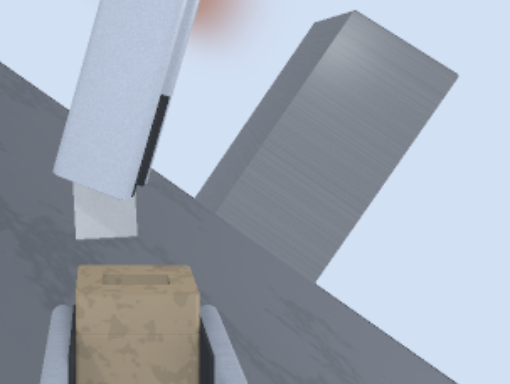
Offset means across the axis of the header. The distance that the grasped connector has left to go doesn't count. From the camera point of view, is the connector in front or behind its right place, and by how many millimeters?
Behind, 8.7 mm
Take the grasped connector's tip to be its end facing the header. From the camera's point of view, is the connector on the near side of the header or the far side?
The far side.
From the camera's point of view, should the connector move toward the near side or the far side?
Toward the near side.
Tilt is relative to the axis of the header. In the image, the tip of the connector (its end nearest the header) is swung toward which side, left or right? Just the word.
right
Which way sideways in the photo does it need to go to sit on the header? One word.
right
